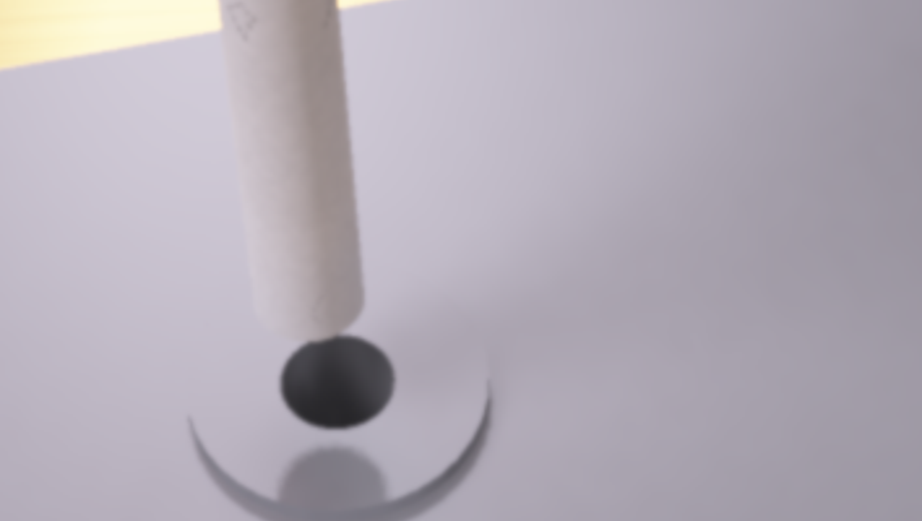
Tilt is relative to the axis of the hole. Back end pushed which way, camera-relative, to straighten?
Toward the camera.
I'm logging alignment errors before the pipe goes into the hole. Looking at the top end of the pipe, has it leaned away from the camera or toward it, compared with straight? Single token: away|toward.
away
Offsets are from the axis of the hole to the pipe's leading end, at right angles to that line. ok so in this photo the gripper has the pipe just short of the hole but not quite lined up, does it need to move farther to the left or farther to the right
farther to the right
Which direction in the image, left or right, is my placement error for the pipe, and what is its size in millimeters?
Left, 1 mm
